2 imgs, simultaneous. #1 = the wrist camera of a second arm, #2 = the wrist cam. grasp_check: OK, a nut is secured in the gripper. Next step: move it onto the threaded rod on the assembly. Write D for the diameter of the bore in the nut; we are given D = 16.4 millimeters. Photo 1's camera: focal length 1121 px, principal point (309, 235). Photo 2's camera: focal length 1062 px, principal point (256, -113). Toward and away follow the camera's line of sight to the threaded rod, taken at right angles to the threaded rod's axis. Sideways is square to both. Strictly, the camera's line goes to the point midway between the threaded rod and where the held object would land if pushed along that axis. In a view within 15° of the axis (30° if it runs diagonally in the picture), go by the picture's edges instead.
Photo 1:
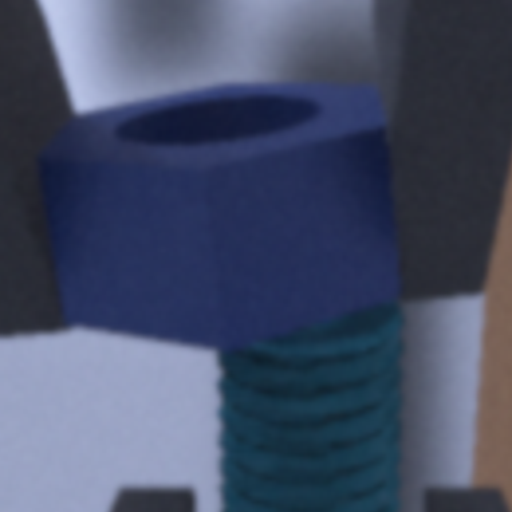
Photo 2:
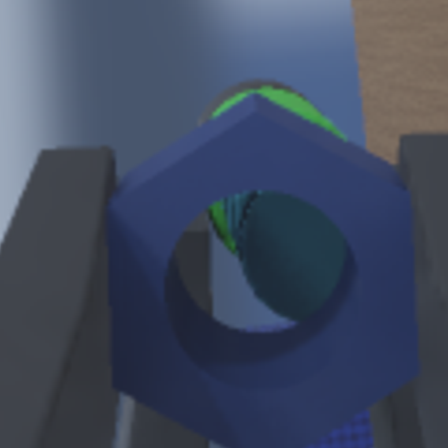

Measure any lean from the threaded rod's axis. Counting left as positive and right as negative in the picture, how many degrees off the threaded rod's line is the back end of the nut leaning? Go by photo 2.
5°
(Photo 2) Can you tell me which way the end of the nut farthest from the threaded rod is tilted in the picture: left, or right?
Left
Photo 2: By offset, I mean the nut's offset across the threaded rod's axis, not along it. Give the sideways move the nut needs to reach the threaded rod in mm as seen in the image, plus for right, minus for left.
+4.9 mm
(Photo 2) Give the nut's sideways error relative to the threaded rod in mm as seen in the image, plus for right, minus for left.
-4.9 mm
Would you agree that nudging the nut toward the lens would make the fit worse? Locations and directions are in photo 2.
Yes
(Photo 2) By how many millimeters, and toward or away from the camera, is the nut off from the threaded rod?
3.3 mm toward the camera.
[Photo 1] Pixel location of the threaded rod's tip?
(309, 305)
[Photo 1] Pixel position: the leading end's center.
(238, 279)
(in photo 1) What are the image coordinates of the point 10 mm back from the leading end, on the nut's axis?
(224, 162)
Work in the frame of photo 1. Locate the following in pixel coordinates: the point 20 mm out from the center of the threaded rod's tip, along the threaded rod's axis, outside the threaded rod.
(309, 63)
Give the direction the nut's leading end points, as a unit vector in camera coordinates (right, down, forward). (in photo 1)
[0.10, 0.94, 0.32]
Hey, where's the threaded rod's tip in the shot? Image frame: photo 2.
(317, 246)
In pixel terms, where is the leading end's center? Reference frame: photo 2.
(260, 245)
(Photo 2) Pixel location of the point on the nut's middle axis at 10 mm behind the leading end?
(261, 277)
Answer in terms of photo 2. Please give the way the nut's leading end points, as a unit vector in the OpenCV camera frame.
[-0.01, 0.06, 1.00]
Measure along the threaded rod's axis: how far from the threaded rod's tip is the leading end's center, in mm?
1.9 mm
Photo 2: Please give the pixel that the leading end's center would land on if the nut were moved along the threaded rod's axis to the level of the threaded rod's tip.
(258, 240)
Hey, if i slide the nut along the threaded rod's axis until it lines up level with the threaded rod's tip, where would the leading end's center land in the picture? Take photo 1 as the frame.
(239, 300)
